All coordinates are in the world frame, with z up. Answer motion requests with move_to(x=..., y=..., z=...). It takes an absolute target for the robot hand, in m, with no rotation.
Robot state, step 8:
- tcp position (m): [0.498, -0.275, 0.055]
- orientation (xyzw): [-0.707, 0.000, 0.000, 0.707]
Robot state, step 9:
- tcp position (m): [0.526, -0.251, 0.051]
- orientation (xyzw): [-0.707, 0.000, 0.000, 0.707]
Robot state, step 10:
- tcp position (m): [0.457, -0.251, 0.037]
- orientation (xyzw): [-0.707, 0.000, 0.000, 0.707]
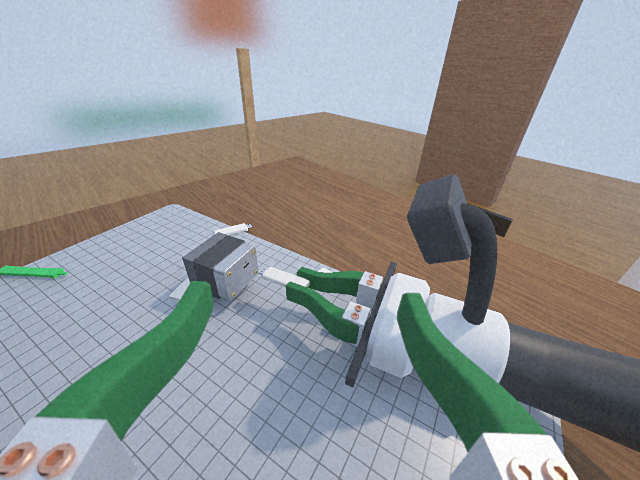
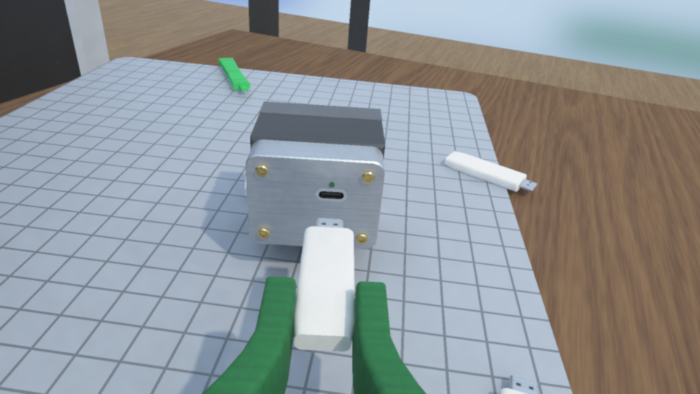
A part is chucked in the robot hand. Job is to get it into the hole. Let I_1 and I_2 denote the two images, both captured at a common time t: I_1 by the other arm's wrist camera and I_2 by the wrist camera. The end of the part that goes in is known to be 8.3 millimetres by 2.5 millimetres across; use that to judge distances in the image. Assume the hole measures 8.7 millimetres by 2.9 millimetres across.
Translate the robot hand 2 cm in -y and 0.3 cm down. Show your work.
Now at [0.457, -0.251, 0.037]
Move by [0.000, -0.020, -0.003]
x: 0.457 + 0.000 = 0.457
y: -0.251 - 0.020 = -0.271
z: 0.037 - 0.003 = 0.034
Final answer: move_to(x=0.457, y=-0.271, z=0.034)
